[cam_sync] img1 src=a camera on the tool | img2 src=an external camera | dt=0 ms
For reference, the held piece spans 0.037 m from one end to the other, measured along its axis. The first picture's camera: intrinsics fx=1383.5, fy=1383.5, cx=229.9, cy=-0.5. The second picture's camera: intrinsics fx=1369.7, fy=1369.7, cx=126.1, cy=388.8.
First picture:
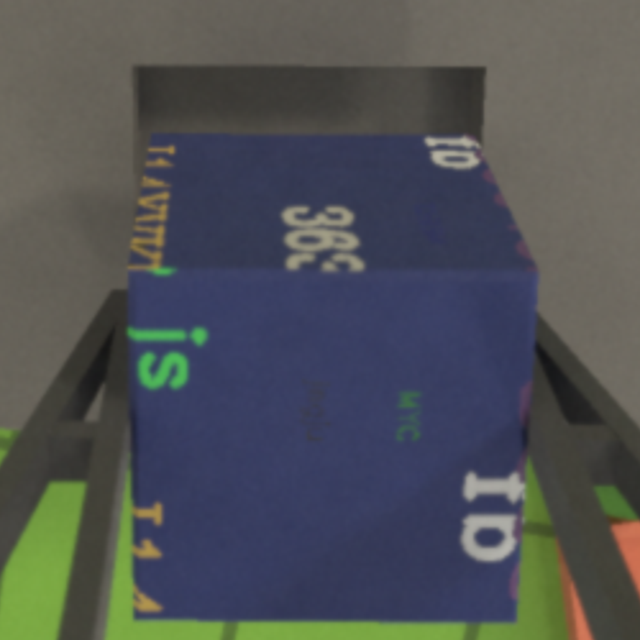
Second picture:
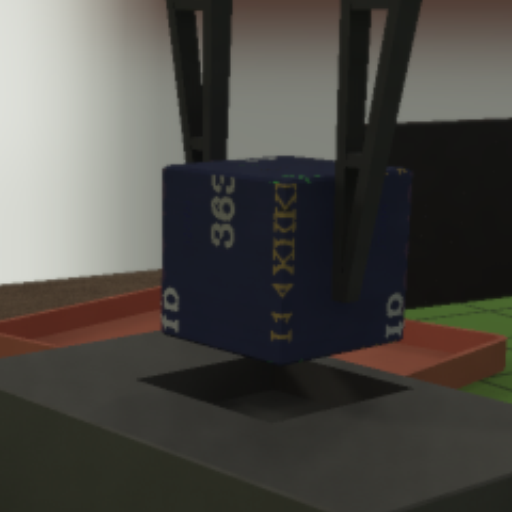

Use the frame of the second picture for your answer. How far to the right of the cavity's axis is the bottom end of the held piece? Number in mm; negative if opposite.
1.4
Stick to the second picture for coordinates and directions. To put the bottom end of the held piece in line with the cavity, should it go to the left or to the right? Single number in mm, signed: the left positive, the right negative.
1.4
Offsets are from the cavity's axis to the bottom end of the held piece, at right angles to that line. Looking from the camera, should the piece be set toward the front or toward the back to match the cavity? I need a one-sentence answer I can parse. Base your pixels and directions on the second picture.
It should be set toward the front.
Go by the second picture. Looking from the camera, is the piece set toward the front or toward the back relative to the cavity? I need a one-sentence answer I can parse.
It is set toward the back.
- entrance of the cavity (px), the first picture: (306, 230)
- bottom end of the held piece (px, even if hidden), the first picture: (309, 279)
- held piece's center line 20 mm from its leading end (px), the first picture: (319, 365)
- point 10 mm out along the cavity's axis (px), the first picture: (310, 265)
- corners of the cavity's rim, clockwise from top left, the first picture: (132, 64), (486, 66), (469, 385), (136, 383)
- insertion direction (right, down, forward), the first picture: [0.01, -0.25, 0.97]
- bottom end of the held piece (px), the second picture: (280, 338)
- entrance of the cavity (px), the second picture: (273, 384)
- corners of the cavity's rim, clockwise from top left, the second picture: (134, 379), (274, 351), (414, 388), (271, 423)
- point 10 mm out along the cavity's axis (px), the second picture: (274, 338)
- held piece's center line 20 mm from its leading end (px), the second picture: (283, 245)
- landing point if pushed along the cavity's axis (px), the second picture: (279, 382)
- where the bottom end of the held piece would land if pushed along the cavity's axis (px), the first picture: (305, 244)
